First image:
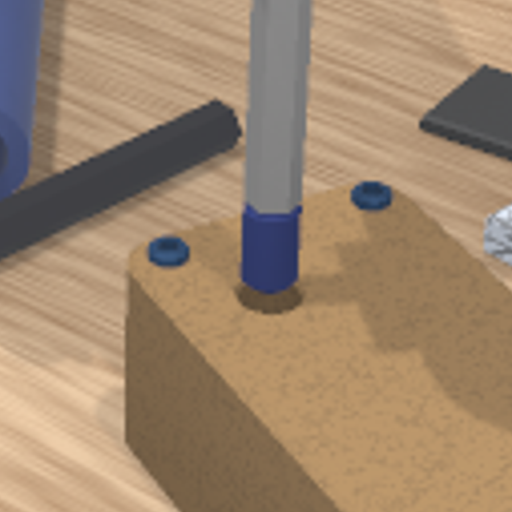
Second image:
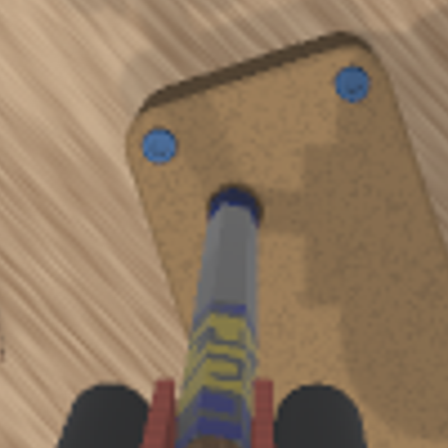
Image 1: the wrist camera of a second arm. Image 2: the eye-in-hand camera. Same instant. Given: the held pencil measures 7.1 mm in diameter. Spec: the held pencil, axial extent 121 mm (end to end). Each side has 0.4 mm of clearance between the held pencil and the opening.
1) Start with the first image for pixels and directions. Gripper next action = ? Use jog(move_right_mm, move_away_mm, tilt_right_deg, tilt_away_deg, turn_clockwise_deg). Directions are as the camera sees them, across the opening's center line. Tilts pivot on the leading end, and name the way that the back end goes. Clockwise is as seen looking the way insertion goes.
jog(0.2, -0.2, 0, 0, 0)
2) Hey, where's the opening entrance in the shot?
x=269, y=293
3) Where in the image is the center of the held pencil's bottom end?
x=268, y=282
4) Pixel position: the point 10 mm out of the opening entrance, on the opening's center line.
x=273, y=226
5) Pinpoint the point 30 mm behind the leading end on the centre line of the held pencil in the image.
x=278, y=72
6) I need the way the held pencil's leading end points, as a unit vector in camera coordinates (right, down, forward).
[0.03, 0.84, 0.54]
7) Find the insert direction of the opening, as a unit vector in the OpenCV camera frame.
[0.03, 0.84, 0.54]
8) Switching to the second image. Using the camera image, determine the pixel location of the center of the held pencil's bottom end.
x=233, y=211
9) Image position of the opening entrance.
x=234, y=211
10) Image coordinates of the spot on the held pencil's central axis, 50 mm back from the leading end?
x=227, y=292
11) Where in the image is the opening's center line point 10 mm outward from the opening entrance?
x=233, y=224
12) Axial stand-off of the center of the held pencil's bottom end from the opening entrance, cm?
0.16 cm
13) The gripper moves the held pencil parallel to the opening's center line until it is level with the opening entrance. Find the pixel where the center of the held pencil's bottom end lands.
x=233, y=209
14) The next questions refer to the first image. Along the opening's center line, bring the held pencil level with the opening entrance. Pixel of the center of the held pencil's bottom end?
x=268, y=292
